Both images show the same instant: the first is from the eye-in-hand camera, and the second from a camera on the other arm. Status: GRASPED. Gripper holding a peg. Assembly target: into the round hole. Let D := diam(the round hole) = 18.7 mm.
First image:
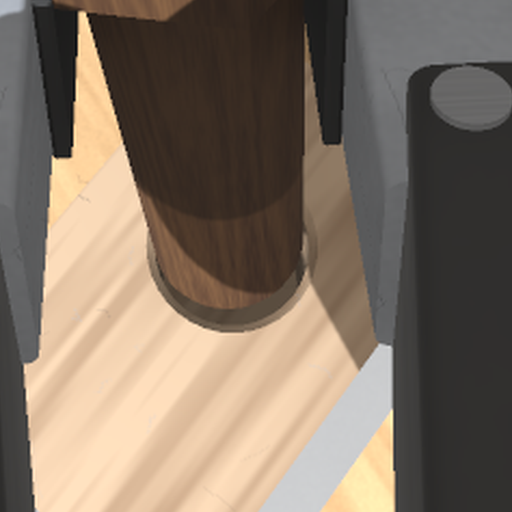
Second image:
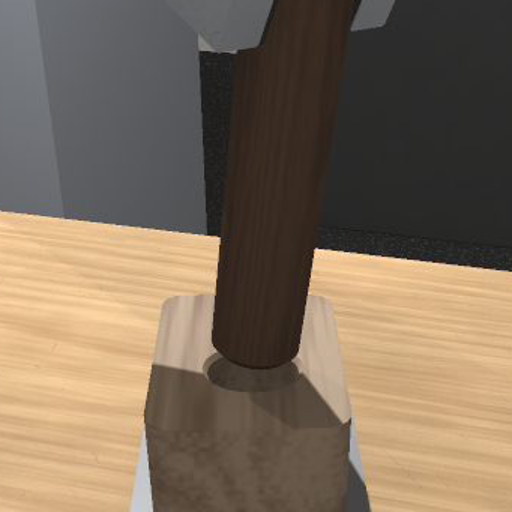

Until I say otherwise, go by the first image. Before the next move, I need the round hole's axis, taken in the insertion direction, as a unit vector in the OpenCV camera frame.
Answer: [0.01, 0.41, 0.91]

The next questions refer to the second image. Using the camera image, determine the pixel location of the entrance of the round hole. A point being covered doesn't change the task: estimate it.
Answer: (253, 367)

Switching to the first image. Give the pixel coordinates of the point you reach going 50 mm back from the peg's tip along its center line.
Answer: (202, 52)

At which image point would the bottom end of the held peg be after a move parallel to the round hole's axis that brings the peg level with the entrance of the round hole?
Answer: (228, 244)

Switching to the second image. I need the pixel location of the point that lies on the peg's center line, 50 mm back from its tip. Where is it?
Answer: (286, 92)

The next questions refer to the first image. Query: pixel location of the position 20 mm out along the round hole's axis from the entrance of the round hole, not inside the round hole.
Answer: (233, 207)

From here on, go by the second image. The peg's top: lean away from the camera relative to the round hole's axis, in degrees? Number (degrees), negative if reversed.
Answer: -4

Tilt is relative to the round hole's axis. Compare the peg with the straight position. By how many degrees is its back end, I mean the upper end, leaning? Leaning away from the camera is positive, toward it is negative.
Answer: -4°

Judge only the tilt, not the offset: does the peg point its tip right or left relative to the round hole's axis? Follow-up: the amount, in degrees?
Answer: left, 7°

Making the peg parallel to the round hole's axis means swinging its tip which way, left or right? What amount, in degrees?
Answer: right, 7°

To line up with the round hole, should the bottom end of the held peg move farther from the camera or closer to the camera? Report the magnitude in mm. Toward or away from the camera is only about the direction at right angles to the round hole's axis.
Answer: closer, 0.3 mm

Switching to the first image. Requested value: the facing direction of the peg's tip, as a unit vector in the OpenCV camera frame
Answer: [0.06, 0.52, 0.85]

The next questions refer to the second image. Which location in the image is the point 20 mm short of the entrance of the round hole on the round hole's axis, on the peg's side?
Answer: (251, 273)

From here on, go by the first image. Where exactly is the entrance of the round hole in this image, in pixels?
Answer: (232, 244)

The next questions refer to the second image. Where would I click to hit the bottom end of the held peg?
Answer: (254, 351)

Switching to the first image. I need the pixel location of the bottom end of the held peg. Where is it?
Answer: (228, 238)

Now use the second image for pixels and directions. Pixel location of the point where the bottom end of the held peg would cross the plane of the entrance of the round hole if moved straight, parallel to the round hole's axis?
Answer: (254, 367)

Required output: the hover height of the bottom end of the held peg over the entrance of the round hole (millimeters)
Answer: 3.5 mm
